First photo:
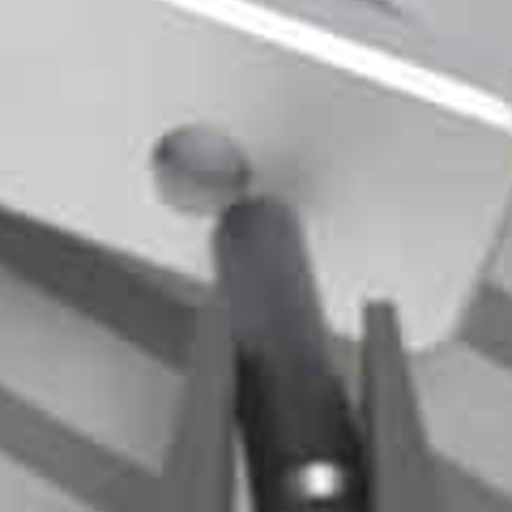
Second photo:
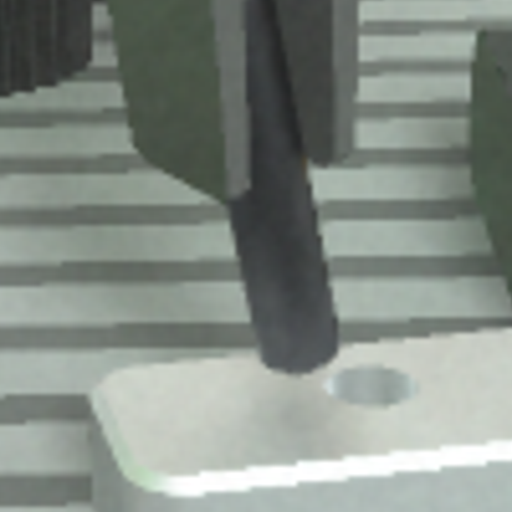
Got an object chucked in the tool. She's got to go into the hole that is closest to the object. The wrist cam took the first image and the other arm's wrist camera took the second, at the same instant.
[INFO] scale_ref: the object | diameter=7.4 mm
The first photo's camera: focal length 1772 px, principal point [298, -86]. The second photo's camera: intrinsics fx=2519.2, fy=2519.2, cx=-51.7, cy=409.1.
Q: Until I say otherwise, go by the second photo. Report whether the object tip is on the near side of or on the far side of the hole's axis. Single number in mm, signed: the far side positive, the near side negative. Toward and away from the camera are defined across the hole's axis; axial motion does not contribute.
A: +0.4
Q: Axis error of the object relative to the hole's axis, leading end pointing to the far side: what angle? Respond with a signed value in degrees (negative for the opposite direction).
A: +7
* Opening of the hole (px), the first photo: [199, 172]
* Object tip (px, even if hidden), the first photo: [255, 234]
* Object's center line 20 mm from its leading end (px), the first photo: [285, 373]
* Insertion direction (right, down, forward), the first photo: [0.10, -0.28, 0.96]
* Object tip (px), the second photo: [302, 359]
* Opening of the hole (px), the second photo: [371, 386]
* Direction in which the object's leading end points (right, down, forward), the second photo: [0.24, 0.83, 0.51]
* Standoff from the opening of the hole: 2.3 mm
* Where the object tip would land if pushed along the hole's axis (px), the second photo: [301, 382]
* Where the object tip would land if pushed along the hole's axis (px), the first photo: [258, 221]
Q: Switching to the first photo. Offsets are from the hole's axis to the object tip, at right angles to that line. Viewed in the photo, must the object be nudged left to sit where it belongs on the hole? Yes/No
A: Yes
